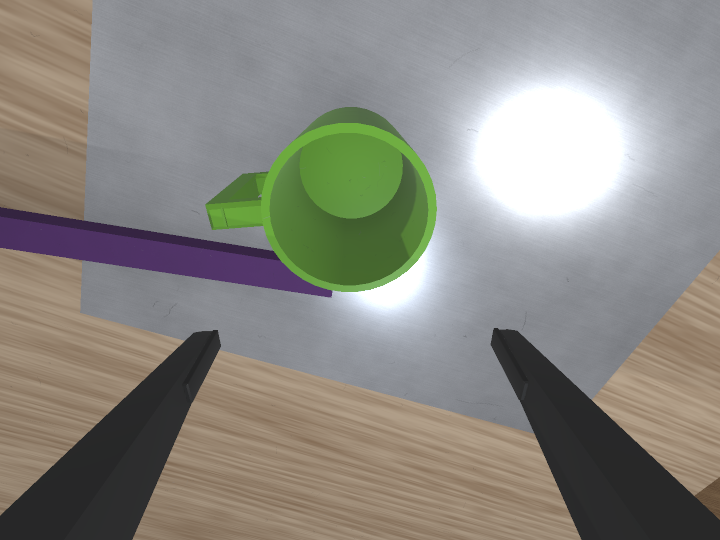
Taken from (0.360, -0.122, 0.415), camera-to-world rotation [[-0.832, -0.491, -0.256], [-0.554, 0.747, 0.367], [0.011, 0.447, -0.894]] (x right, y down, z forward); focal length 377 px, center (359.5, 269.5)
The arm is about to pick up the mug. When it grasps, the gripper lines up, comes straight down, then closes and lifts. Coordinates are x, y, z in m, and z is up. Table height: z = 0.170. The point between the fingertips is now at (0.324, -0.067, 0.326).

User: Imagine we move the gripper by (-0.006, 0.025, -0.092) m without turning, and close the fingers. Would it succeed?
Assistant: No
